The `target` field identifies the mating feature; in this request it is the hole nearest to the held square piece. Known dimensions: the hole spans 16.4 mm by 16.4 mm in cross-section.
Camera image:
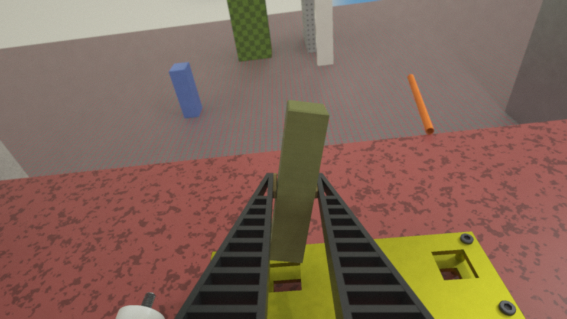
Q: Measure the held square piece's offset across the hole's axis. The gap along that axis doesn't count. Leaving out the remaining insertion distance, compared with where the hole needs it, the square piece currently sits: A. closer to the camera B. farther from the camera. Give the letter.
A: B

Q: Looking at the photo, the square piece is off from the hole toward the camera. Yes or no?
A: No

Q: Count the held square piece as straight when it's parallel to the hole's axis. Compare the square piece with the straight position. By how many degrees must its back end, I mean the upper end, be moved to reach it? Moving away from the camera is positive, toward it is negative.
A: -12°

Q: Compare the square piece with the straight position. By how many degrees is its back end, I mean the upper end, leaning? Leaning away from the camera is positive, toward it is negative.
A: +12°

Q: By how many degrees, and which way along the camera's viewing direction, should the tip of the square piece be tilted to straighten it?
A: 12° away from the camera

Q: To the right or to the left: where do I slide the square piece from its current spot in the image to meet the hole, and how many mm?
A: To the left, 2 mm

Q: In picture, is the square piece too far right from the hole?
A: Yes

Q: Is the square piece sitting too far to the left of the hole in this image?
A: No

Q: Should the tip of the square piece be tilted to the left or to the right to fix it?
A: The tip should be tilted to the right.

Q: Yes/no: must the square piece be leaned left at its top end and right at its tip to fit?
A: yes

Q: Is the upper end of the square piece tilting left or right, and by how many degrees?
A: Right, 15 degrees
